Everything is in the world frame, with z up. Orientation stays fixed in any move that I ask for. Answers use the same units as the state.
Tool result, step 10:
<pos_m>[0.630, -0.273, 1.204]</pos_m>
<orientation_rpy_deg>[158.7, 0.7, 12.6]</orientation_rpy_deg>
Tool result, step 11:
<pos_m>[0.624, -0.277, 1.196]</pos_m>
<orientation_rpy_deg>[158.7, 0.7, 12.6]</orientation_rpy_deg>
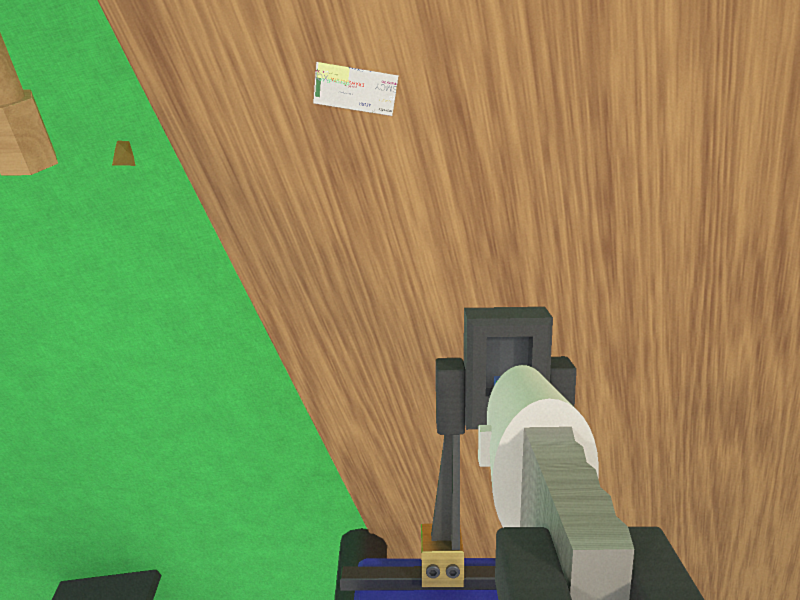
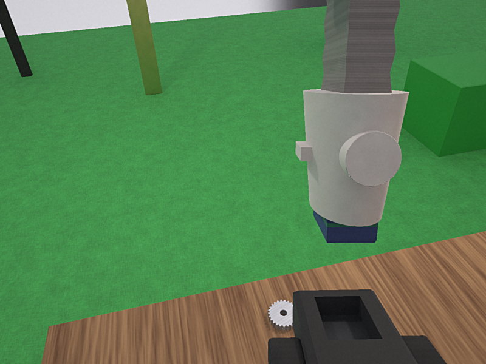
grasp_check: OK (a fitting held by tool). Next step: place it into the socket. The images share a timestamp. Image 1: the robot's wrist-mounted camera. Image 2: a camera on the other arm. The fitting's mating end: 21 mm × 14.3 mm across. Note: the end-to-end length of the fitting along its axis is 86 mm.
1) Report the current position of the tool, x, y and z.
[0.624, -0.277, 1.196]

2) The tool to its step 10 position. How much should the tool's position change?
[0.006, 0.004, 0.008]

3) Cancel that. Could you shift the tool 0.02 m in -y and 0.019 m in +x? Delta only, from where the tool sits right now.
[0.019, -0.020, 0.000]
